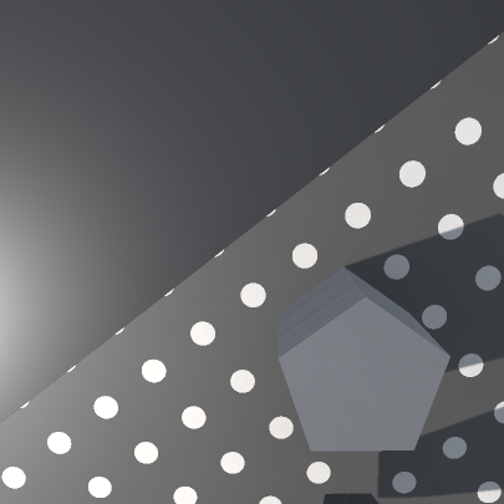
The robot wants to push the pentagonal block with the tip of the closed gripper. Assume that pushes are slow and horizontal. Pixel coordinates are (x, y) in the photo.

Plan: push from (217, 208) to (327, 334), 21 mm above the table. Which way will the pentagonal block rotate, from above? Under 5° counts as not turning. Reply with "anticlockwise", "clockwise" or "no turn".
no turn
